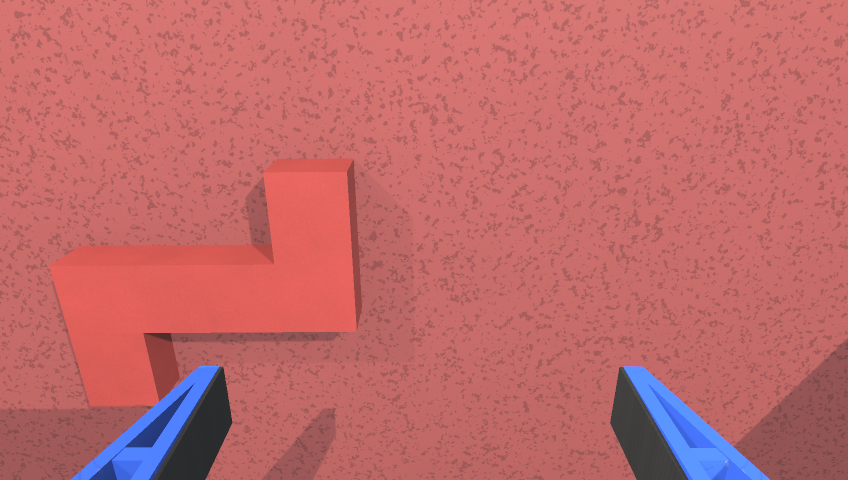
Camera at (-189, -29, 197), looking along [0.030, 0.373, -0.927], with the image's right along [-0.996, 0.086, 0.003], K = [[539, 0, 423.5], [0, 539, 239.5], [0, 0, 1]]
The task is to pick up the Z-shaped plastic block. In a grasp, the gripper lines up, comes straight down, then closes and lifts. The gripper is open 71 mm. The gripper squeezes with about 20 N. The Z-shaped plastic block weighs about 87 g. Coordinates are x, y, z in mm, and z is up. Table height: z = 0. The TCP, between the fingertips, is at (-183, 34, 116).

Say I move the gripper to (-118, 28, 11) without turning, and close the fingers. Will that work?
No.

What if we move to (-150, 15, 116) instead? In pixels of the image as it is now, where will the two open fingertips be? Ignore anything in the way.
(14, 318) and (426, 318)

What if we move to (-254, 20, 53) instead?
(542, 190) and (798, 191)
